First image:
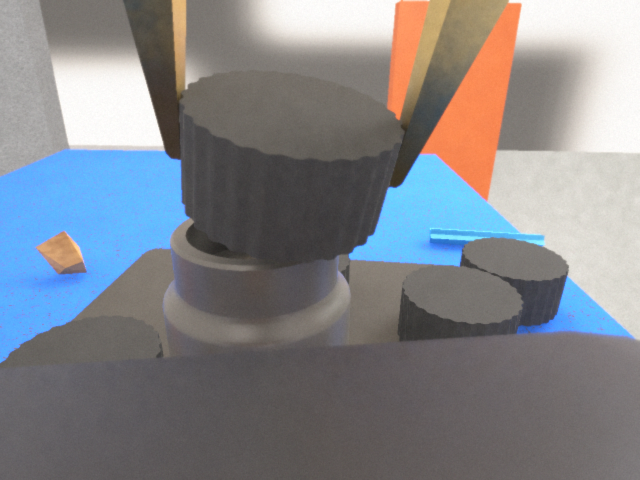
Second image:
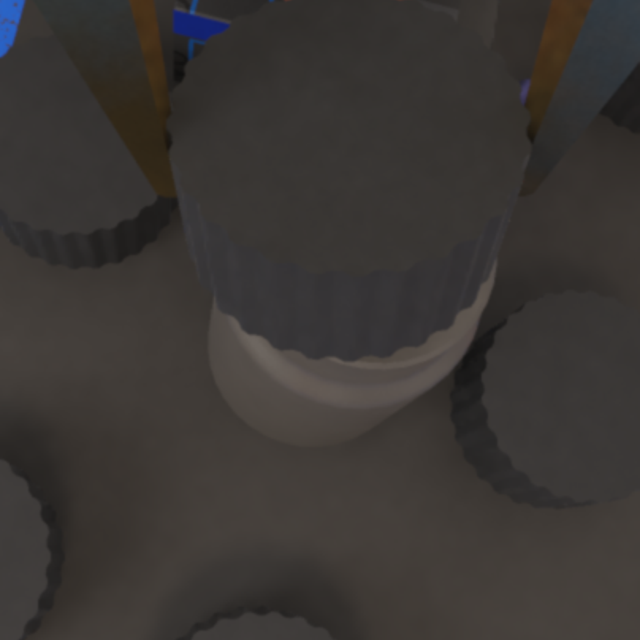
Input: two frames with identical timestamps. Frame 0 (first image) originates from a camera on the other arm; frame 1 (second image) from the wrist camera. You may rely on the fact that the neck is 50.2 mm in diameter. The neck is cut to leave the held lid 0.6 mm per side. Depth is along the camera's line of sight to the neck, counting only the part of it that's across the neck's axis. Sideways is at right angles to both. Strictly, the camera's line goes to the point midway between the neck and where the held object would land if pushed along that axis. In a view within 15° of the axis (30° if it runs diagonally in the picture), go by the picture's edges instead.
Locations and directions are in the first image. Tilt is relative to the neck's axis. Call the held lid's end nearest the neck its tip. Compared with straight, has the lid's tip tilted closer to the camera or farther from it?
Farther from the camera.
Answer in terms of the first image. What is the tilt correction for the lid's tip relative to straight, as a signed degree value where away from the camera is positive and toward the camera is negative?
-13.9°
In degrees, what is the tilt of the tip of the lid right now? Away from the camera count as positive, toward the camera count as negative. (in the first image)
+13.9°
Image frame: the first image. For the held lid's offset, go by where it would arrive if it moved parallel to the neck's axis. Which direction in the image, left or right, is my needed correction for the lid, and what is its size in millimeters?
Left, 8.2 mm
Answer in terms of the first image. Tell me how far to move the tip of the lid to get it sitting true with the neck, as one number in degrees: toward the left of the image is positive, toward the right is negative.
-7.0°
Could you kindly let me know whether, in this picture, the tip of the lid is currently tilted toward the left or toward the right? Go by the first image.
The tip is tilted toward the left.
